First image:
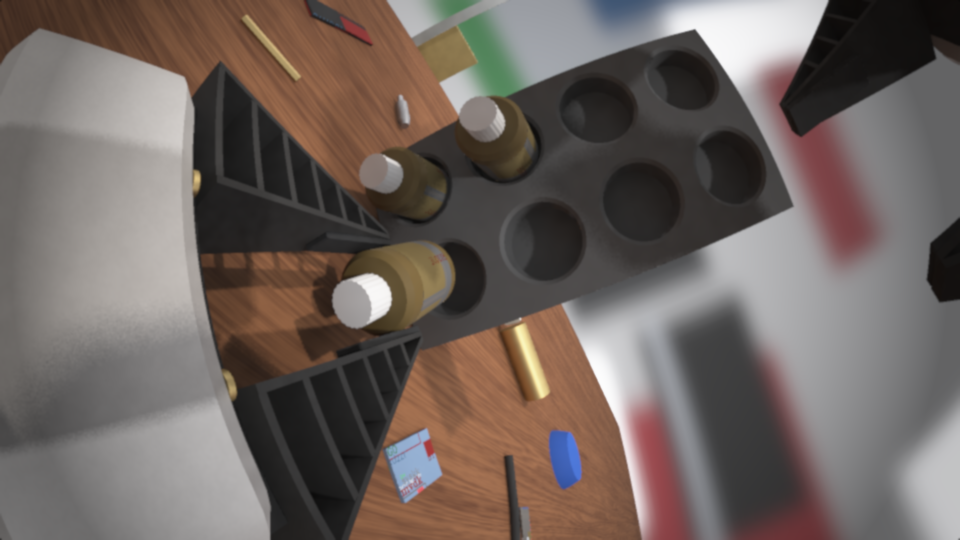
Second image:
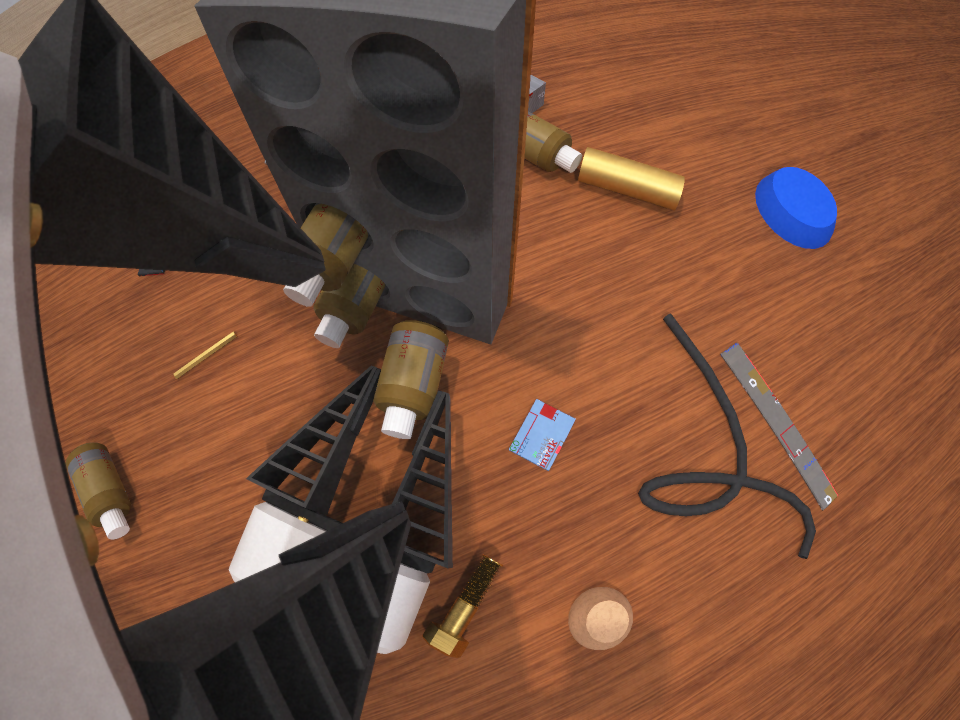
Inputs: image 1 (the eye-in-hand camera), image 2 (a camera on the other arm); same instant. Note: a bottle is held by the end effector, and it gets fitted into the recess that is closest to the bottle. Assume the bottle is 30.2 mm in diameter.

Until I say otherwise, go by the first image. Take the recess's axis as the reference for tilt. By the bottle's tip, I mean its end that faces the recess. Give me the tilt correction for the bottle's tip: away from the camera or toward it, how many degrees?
Toward the camera, 3°

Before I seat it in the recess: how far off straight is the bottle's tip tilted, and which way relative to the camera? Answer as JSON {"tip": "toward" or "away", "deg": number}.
{"tip": "away", "deg": 3}

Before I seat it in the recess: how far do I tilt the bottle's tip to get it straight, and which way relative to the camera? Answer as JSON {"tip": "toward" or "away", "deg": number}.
{"tip": "toward", "deg": 3}

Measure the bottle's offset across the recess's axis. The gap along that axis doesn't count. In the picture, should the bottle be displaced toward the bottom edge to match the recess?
Yes

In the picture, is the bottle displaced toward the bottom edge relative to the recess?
No

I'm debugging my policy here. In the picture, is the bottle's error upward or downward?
Upward

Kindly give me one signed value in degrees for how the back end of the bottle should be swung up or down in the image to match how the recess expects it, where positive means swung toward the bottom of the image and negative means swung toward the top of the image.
-9°

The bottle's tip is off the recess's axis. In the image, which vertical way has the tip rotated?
Up

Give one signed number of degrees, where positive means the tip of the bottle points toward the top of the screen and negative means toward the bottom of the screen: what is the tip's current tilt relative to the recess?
9

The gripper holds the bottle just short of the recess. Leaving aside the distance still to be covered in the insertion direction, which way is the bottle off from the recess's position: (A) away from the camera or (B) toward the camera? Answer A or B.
A

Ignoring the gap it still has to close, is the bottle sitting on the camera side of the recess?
No
